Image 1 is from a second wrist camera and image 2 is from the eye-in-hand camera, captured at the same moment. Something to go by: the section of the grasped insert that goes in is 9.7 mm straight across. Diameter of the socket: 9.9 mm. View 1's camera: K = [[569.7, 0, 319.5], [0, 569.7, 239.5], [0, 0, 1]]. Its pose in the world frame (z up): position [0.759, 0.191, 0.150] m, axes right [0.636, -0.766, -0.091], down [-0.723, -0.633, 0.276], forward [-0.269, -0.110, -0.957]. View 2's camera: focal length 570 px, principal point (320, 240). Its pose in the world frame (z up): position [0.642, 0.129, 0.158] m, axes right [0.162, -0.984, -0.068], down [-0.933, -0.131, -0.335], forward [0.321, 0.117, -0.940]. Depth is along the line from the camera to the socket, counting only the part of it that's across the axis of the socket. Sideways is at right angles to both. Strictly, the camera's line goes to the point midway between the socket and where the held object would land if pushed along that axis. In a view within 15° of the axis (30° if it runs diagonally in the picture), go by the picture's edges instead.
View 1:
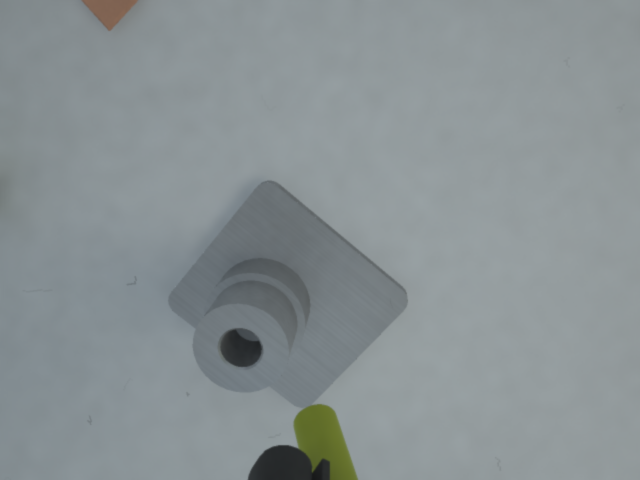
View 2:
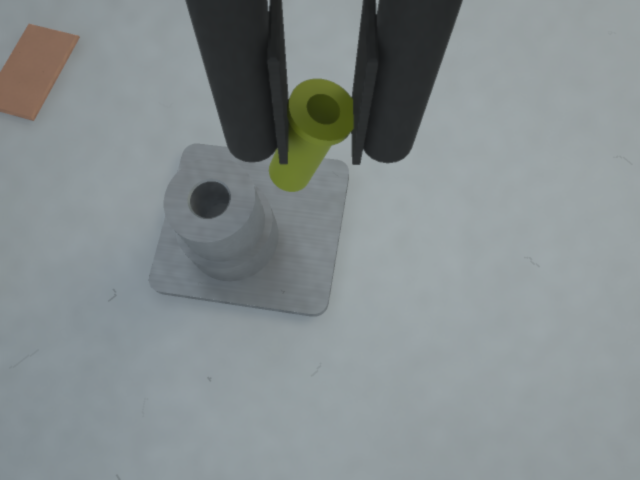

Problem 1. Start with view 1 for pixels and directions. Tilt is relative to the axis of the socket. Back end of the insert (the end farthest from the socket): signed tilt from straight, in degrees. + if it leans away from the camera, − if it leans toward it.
5°
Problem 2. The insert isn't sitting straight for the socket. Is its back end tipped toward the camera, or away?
Away
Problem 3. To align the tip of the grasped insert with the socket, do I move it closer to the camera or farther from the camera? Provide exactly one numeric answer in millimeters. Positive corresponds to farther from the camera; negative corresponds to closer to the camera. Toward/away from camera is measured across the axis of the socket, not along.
-4.5
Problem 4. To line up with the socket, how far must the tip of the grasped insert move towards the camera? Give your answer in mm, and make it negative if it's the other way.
4.5
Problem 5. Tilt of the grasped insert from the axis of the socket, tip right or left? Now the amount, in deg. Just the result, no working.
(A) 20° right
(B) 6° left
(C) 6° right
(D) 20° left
D
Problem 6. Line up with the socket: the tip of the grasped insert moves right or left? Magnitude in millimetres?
left, 21.0 mm
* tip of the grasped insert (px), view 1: (315, 421)
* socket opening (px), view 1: (240, 349)
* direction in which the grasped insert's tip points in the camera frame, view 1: [-0.21, -0.43, 0.88]
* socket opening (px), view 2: (209, 198)
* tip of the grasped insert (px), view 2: (289, 172)
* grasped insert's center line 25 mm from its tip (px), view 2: (320, 114)
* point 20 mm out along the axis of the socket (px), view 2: (185, 161)
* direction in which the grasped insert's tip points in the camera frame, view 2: [-0.28, 0.32, 0.90]
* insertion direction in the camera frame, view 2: [0.07, 0.33, 0.94]
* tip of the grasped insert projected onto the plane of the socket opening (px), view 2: (295, 194)
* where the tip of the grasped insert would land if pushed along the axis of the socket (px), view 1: (320, 392)
